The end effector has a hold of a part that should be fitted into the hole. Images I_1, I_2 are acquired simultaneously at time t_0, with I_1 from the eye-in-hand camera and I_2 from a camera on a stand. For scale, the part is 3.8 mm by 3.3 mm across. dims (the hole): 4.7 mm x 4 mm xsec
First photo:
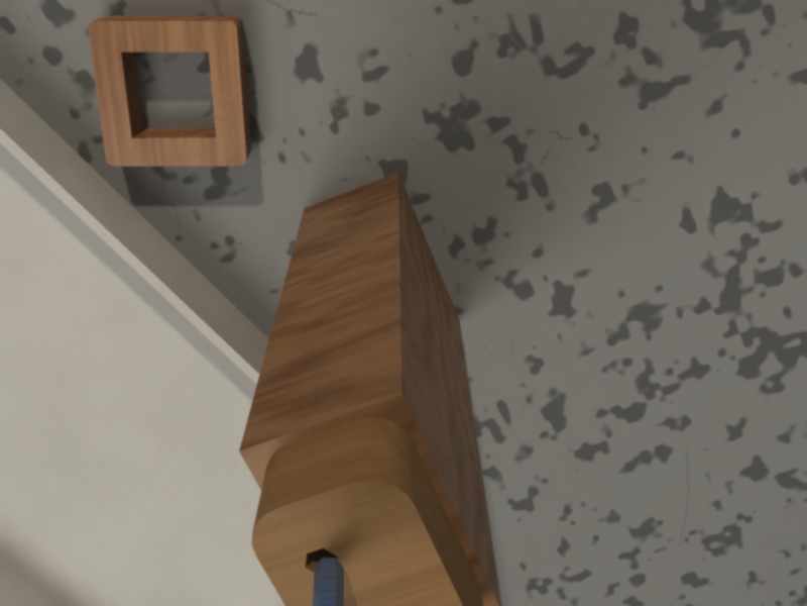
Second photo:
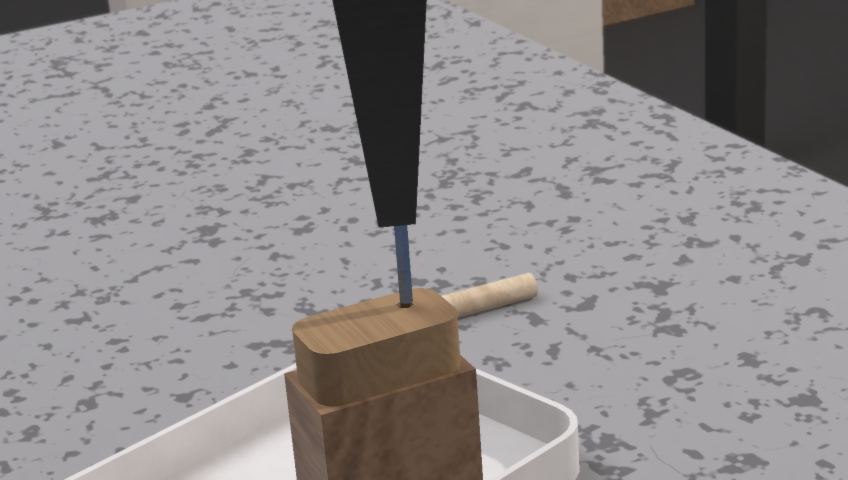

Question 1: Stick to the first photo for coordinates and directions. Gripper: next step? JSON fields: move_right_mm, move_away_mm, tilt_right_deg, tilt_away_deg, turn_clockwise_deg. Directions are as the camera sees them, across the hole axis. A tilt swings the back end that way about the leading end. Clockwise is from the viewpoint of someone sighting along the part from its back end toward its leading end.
{"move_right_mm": -1.1, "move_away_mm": 0.6, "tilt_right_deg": -3, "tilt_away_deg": 1, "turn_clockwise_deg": -22}
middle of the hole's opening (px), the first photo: (321, 562)
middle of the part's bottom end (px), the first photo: (329, 567)
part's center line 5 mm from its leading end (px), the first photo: (328, 594)
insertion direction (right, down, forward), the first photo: [-0.01, -0.42, 0.91]
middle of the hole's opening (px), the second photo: (404, 304)
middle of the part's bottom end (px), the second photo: (406, 301)
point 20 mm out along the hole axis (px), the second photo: (398, 233)
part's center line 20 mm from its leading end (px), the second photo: (400, 231)
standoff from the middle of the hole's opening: 0.0015 m
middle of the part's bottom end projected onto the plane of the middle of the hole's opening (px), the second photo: (406, 306)
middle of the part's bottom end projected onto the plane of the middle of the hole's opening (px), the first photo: (329, 559)

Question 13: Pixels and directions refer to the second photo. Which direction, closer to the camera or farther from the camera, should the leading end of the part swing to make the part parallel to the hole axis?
closer

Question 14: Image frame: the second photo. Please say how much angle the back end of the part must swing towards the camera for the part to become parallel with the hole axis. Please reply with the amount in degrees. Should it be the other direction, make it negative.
-3
